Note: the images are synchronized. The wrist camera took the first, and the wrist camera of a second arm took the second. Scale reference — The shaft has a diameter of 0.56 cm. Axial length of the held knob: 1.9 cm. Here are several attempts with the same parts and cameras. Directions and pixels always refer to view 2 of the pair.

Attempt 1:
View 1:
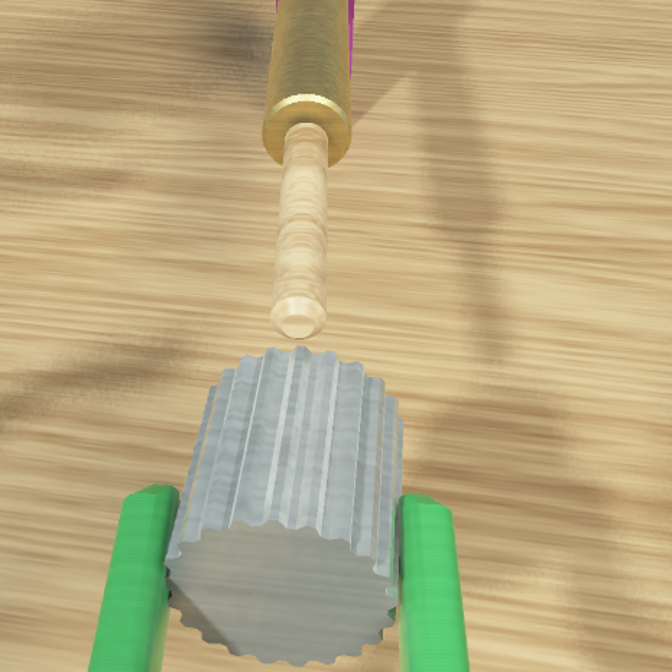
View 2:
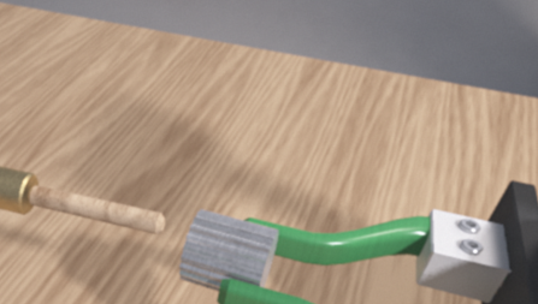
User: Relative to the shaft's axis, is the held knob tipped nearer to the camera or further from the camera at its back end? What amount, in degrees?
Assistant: Nearer, 3°
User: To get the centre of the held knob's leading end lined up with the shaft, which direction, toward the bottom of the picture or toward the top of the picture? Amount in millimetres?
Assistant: Up, 3 mm
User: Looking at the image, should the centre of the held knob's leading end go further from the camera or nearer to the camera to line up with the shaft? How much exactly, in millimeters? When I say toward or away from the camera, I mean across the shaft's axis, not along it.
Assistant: Nearer, 4 mm
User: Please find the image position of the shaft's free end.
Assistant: [163, 224]
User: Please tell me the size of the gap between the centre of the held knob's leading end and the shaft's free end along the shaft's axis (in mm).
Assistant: 8 mm

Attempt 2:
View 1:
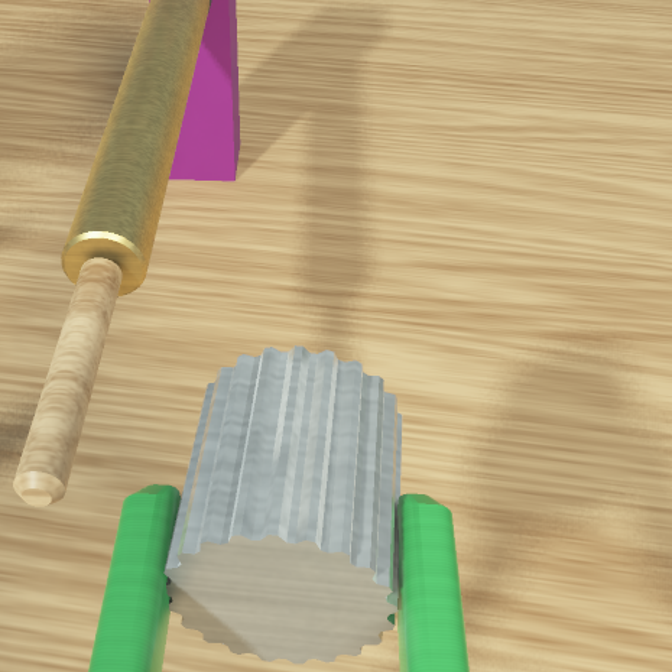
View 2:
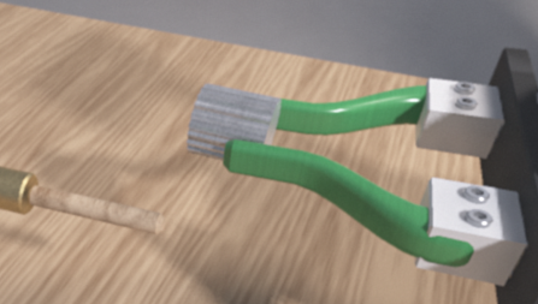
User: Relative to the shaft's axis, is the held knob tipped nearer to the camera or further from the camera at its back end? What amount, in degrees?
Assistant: Nearer, 2°
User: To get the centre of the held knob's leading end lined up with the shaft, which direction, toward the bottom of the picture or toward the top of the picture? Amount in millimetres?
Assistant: Down, 29 mm
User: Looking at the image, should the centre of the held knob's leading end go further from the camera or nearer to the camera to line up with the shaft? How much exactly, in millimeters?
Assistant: Nearer, 13 mm
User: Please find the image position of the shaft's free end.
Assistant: [163, 224]
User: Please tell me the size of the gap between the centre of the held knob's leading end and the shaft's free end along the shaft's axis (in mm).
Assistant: 1 mm

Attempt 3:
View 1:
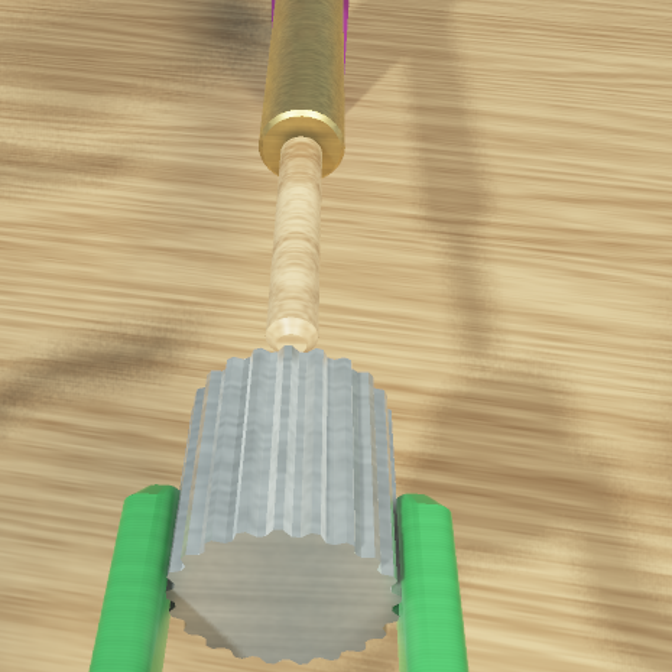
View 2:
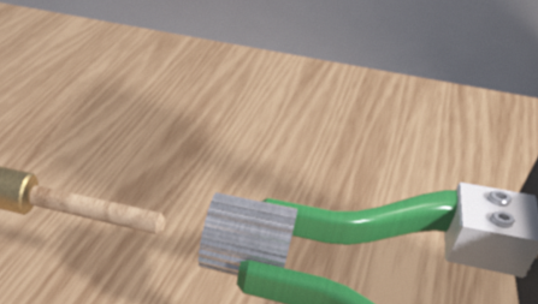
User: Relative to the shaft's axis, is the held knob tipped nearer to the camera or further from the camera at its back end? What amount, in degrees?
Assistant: 0°
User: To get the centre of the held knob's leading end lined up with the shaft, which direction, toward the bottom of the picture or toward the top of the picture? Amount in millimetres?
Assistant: Down, 1 mm
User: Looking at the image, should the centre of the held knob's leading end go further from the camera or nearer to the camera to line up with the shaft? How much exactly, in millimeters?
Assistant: Further, 1 mm
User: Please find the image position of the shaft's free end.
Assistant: [163, 224]
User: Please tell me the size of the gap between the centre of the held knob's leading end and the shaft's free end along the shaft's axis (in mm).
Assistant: 11 mm

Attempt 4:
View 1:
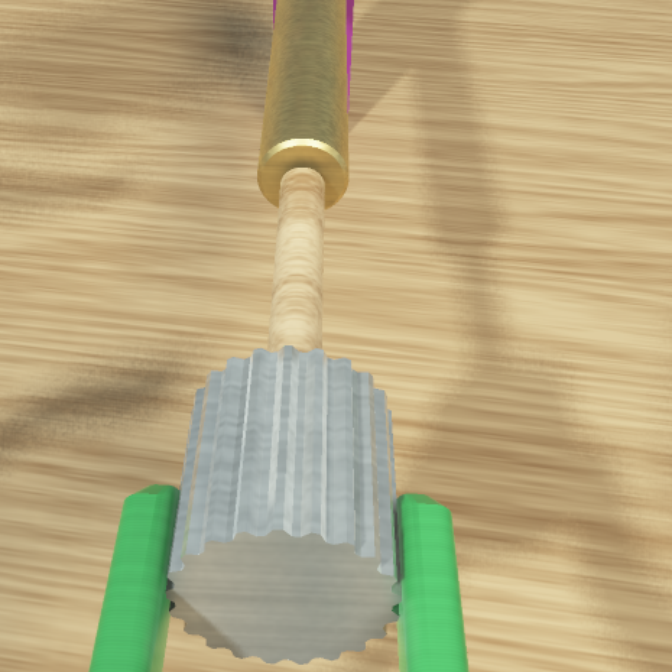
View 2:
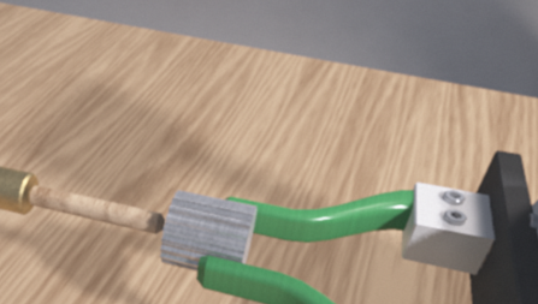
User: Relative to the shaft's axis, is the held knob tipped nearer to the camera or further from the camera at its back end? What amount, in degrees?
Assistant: 0°
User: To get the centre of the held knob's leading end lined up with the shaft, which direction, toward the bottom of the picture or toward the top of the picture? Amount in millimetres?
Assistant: 0 mm
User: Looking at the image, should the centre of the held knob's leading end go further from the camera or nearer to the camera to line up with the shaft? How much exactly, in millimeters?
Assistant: 0 mm
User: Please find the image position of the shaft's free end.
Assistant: [163, 224]
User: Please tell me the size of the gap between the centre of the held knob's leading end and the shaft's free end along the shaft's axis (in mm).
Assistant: 2 mm
